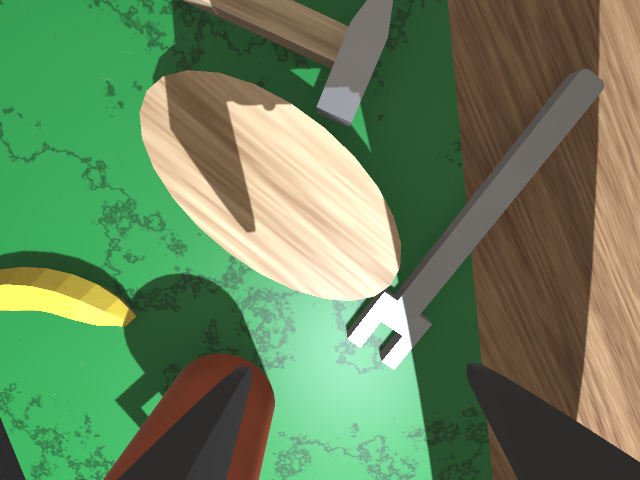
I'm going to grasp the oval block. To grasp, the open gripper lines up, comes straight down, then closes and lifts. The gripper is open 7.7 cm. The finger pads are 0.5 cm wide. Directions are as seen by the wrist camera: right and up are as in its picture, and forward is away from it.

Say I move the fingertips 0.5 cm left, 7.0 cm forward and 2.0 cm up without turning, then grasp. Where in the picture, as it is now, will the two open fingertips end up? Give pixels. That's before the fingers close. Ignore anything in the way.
[267, 288] and [404, 286]

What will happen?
It slips out as the fingers close.
